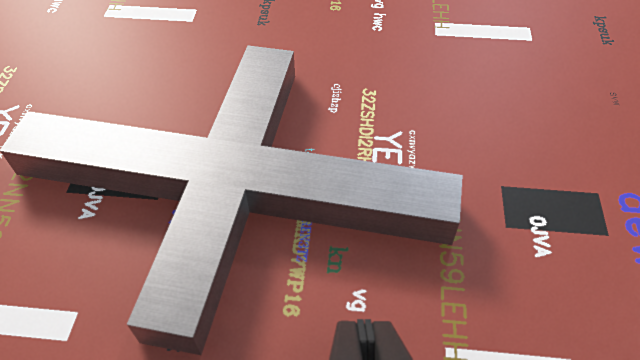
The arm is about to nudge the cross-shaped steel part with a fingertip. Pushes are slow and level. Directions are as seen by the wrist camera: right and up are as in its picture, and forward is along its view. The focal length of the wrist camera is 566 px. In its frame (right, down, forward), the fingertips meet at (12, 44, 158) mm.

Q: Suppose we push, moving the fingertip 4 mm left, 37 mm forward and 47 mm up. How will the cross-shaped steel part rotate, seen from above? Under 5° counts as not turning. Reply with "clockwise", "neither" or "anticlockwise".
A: anticlockwise
